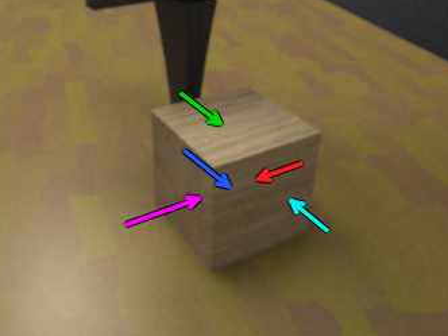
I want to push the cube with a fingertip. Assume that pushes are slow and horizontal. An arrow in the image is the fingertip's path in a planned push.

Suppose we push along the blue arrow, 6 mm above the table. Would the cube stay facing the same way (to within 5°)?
No.
